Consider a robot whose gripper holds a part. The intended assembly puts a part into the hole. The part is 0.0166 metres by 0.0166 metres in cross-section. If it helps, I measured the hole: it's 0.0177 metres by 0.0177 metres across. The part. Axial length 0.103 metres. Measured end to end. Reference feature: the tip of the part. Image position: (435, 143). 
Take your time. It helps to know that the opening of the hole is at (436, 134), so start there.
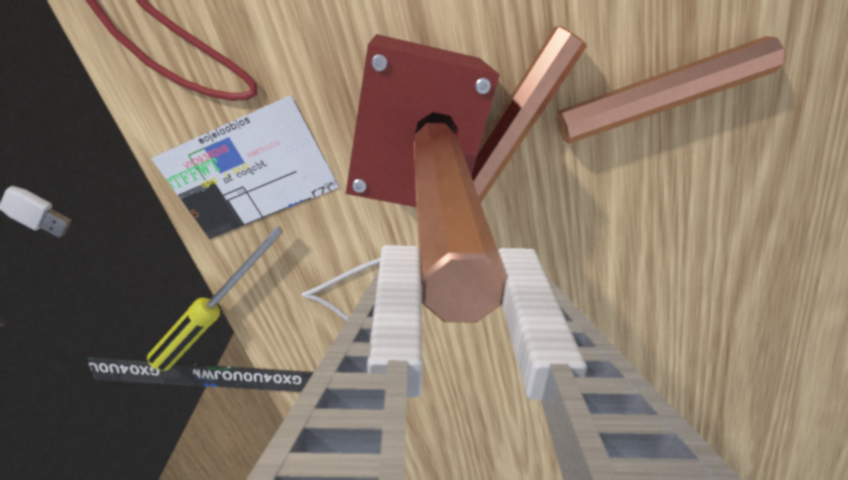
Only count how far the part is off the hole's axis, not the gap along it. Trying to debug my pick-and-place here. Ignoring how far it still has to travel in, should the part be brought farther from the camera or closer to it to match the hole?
Closer
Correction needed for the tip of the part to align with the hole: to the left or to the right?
Right
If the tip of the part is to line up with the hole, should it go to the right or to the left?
Right
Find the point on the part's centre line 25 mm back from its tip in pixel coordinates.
(439, 164)
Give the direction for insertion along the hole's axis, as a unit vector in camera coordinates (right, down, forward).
[-0.02, -0.48, 0.88]
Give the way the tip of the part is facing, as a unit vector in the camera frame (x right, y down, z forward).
[-0.02, -0.48, 0.88]
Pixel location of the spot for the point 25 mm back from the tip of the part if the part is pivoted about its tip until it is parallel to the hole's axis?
(439, 164)
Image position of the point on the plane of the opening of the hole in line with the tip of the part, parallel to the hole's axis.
(433, 137)
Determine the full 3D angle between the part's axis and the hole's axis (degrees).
0
